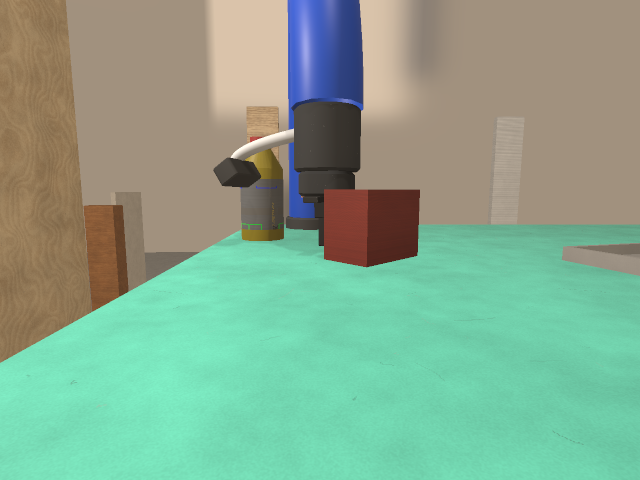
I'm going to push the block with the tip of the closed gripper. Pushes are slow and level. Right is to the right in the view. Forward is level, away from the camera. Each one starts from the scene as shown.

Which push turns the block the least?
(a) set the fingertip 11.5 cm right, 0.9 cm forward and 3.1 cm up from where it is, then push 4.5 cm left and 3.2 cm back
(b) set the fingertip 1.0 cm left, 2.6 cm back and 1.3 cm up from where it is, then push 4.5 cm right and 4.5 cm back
(a)
